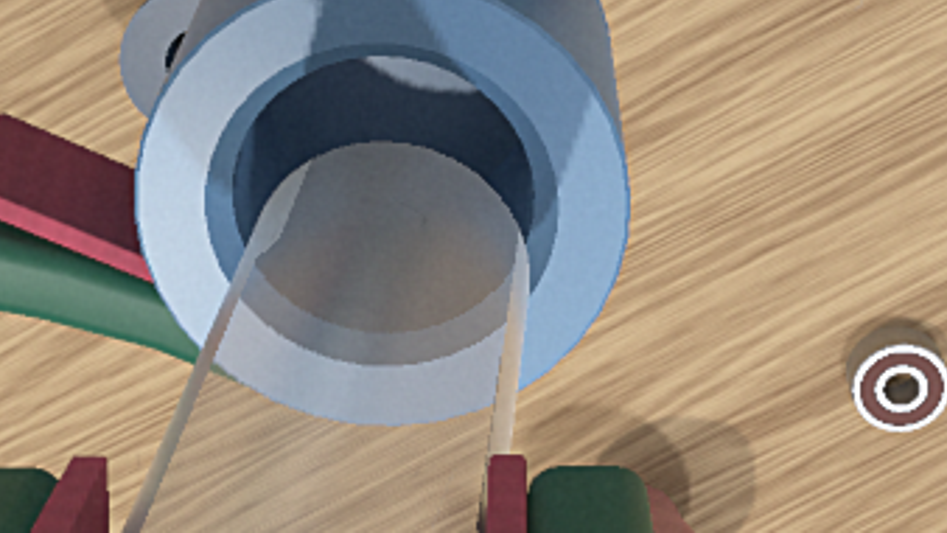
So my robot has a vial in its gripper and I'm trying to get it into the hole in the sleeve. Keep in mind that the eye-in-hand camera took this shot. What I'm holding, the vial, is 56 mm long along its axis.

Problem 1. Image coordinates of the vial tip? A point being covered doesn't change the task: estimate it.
[390, 266]
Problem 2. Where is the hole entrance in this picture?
[381, 208]
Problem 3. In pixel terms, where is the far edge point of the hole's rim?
[363, 344]
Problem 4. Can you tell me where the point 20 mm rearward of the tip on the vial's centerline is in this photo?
[352, 404]
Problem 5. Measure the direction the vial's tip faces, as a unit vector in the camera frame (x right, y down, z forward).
[0.09, -0.23, 0.97]
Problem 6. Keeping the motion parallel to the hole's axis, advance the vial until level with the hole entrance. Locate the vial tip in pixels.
[395, 227]
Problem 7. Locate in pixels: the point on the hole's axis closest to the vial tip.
[375, 247]
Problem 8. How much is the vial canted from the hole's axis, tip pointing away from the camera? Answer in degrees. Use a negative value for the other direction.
1
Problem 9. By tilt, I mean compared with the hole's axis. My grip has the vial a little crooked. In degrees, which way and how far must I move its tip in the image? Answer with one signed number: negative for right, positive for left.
4°
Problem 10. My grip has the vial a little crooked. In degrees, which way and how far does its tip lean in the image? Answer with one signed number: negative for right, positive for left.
-4°
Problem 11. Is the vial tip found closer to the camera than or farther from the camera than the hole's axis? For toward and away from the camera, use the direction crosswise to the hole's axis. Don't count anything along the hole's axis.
Farther
